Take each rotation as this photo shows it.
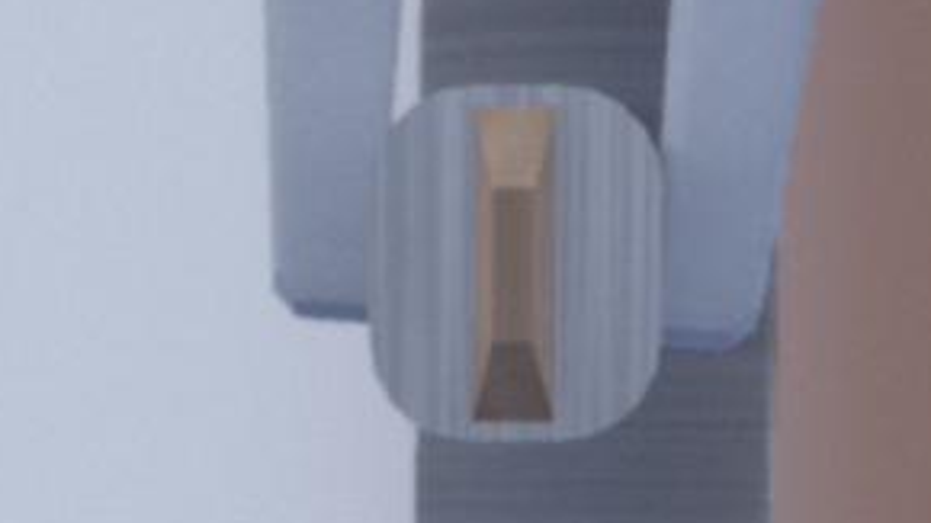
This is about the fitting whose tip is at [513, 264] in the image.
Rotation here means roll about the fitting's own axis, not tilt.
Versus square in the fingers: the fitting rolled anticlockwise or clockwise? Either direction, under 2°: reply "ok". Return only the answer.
Anticlockwise
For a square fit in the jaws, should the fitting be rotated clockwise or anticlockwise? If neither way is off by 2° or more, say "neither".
Clockwise
